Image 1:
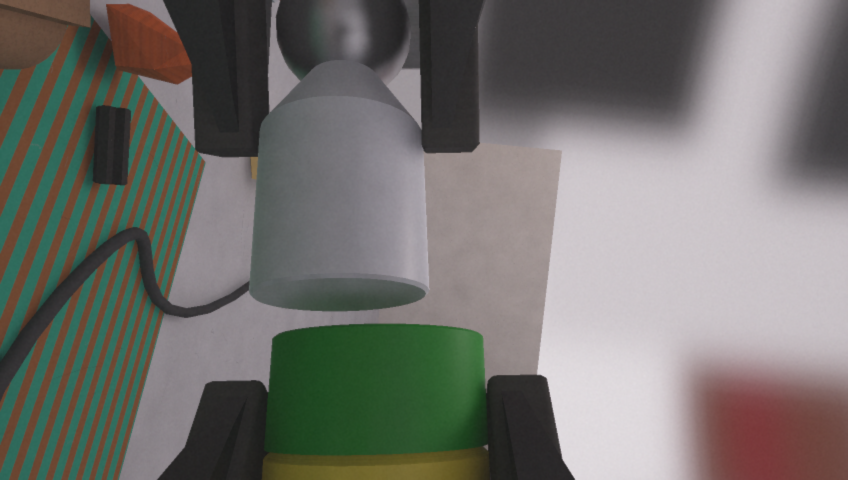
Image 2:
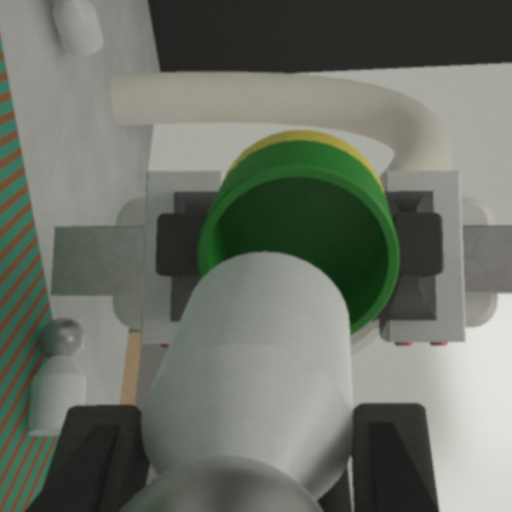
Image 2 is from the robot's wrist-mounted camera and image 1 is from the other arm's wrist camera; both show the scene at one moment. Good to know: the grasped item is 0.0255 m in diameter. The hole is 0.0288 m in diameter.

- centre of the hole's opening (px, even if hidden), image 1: (379, 338)
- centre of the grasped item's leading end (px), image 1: (341, 297)
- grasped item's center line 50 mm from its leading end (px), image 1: (344, 13)
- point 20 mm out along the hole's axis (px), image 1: (381, 217)
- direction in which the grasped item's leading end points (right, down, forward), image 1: [0.04, 0.95, -0.32]
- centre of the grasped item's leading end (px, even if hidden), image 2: (267, 324)
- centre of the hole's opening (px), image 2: (298, 262)
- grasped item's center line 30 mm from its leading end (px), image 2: (242, 462)
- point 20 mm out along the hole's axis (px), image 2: (294, 328)
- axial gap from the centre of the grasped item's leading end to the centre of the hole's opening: 5 mm
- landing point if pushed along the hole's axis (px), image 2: (270, 309)
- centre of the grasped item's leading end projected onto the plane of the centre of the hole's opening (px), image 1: (340, 331)

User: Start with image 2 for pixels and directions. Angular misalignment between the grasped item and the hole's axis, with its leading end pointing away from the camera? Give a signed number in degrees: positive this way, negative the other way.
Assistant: 0

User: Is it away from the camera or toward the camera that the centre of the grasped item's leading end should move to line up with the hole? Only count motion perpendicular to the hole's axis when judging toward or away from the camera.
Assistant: toward

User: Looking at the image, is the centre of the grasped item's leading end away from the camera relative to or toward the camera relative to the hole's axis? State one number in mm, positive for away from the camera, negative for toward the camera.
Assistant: 9
